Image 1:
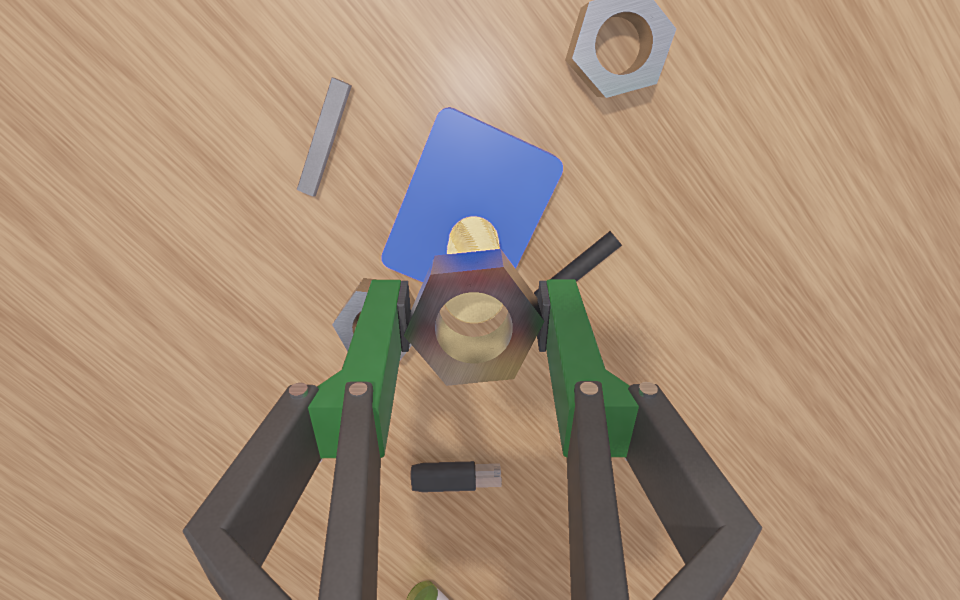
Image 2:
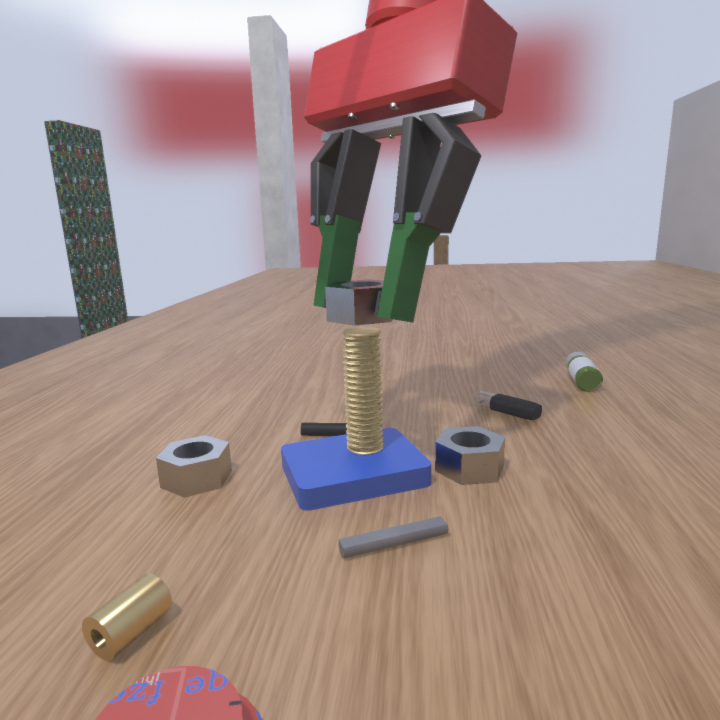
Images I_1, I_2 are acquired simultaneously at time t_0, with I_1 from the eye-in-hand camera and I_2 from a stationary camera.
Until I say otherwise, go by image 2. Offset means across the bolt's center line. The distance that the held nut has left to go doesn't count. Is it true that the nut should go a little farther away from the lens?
No
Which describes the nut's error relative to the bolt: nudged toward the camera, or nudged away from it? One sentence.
It's nudged away from the camera.
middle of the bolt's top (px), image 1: (473, 294)
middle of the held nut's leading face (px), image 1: (473, 304)
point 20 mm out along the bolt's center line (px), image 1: (473, 316)
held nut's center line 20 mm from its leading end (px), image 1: (473, 328)
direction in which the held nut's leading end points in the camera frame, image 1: [-0.01, -0.36, 0.93]
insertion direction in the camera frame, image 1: [-0.01, -0.36, 0.93]
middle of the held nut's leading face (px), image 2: (362, 318)
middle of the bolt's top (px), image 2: (361, 330)
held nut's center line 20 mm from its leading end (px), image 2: (361, 284)
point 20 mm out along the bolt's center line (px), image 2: (360, 297)
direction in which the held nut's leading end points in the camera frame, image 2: [0.03, 0.96, 0.26]
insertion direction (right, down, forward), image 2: [0.03, 0.96, 0.26]
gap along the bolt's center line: 7.3 mm
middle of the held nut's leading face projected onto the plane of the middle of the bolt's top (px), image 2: (362, 330)
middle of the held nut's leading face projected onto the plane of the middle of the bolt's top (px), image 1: (473, 297)
